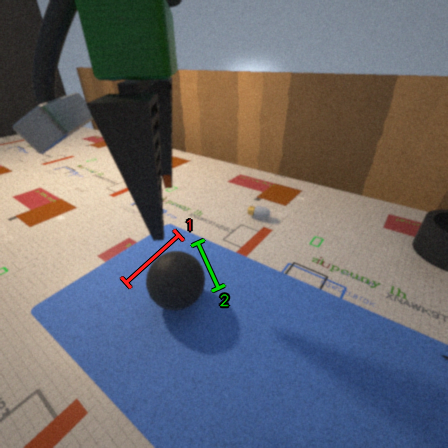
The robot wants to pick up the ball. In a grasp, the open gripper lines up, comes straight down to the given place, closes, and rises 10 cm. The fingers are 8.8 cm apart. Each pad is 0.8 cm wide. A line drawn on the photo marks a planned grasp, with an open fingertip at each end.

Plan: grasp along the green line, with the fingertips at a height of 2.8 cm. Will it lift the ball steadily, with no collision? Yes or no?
No
